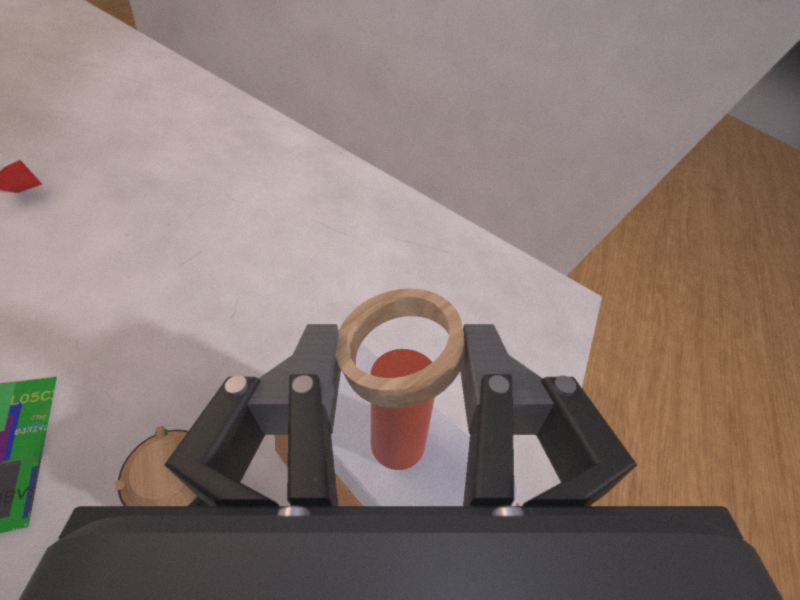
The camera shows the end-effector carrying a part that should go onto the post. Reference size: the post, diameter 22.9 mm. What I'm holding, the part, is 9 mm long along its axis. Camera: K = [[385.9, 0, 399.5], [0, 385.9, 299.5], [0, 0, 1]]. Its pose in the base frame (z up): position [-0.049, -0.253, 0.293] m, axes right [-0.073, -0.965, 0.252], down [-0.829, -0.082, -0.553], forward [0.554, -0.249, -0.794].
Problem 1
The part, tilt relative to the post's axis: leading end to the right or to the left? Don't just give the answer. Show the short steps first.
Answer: Leading end at [403, 353]
10 mm back along its center line: [396, 330]
If it were straight, that would be at [405, 328]
The difference has a component of 9.3 px to the left
At about 3.8 px/mm, that's 9.3 / 3.8 = 2.4 mm
Its rear end leans asin(2.4 / 10) = 14° that way, so its leading end points to the right
=> Right
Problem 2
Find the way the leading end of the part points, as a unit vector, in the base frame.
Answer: [-0.21, -0.42, -0.88]
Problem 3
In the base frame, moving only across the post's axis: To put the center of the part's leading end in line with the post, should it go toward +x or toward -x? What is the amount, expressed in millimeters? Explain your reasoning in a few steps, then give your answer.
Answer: Move to the right ≈ 0.9 mm, along [-0.16, -0.96, 0.22]
Move further from the camera ≈ 9.0 mm, along [0.96, -0.20, -0.19]
x: 0.9 × -0.16 + 9.0 × 0.96 = 8.5 mm
=> +x, 8.5 mm
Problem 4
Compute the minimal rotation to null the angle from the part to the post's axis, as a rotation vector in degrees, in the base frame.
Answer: [14, 0, -3]
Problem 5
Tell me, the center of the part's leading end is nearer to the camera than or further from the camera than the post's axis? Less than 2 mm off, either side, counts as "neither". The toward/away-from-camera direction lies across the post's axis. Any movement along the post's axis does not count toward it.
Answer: Nearer
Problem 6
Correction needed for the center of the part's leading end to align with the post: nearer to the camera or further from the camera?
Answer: Further
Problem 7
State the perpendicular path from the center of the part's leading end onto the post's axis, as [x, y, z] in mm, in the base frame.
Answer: [8.5, -2.7, -1.5]
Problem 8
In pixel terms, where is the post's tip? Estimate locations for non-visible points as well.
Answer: [404, 374]
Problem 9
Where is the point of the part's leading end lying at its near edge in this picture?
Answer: [399, 408]
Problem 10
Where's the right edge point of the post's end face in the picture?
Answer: [438, 378]
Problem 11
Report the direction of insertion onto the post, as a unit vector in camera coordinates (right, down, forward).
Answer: [-0.05, 0.73, 0.68]
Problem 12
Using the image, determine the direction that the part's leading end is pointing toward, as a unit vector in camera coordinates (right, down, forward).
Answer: [0.20, 0.70, 0.69]
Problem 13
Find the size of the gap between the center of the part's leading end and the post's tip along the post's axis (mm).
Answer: 22.3 mm
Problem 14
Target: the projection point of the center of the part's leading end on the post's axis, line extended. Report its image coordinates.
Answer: [408, 329]
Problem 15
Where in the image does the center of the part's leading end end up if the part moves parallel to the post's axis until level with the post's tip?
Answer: [399, 397]
